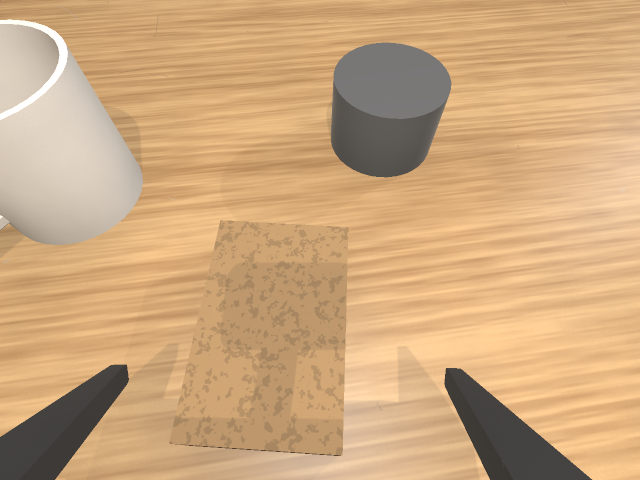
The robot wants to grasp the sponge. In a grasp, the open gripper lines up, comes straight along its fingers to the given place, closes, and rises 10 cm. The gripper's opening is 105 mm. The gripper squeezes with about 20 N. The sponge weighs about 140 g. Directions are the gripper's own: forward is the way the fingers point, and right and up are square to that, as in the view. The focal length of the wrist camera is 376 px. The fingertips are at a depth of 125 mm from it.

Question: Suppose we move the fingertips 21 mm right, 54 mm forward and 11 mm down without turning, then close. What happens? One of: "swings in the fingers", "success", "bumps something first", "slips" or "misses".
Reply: bumps something first

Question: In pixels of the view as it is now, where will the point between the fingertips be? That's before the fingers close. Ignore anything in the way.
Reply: (339, 325)

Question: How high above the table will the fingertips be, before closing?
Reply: 12 mm
